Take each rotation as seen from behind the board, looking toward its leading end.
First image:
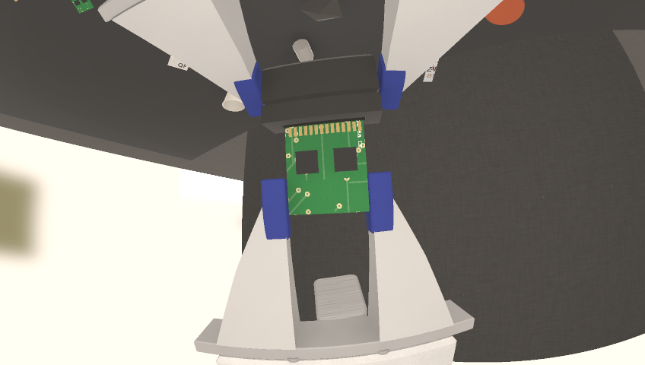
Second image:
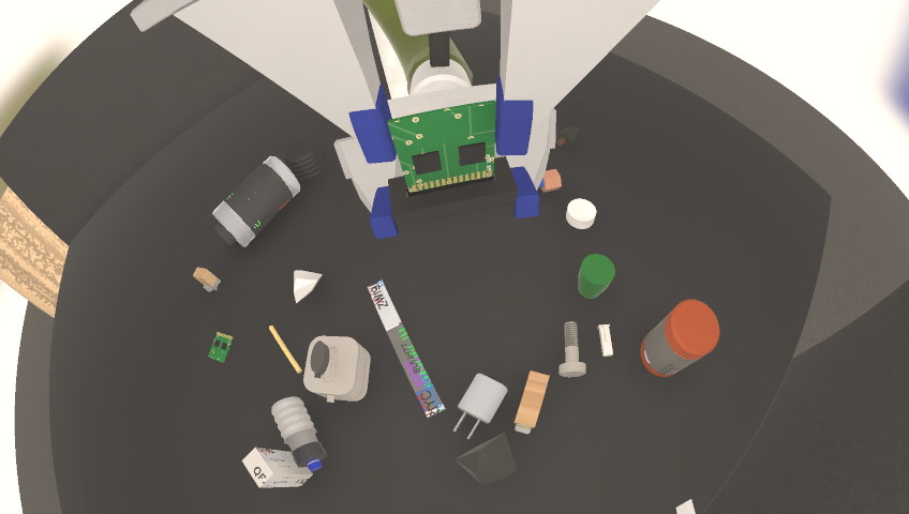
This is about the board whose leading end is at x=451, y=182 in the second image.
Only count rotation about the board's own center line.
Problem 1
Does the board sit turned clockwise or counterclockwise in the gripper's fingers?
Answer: counterclockwise
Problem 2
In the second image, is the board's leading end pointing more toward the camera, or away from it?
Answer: away
